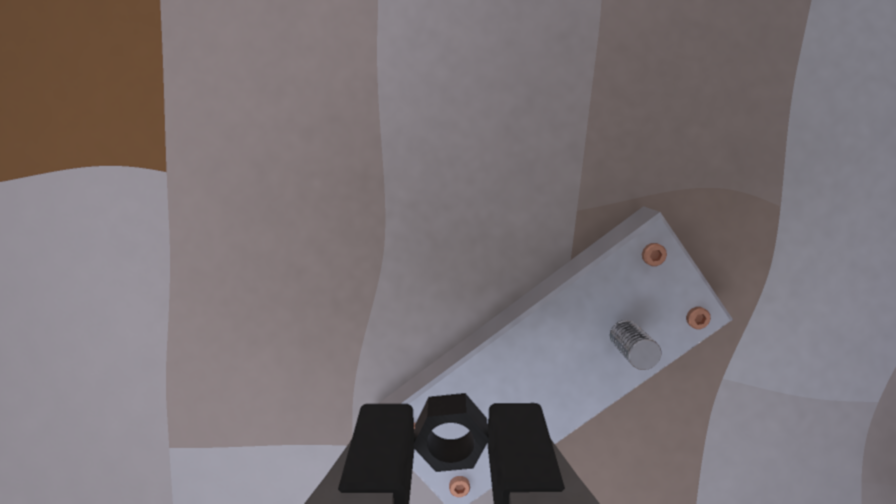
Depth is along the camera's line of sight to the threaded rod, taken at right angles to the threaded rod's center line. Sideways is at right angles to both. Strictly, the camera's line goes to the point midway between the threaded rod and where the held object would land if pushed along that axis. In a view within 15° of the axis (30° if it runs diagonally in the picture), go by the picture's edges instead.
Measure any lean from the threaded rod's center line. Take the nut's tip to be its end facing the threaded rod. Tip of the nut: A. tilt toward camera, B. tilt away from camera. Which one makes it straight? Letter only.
B
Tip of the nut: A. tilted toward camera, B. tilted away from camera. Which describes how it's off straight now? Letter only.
A
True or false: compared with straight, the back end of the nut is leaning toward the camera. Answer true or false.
false
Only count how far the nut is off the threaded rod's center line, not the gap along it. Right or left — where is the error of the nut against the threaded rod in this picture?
Left
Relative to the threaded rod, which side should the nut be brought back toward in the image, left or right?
Right
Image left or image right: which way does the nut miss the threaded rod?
Image left
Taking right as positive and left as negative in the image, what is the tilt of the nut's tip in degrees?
5°
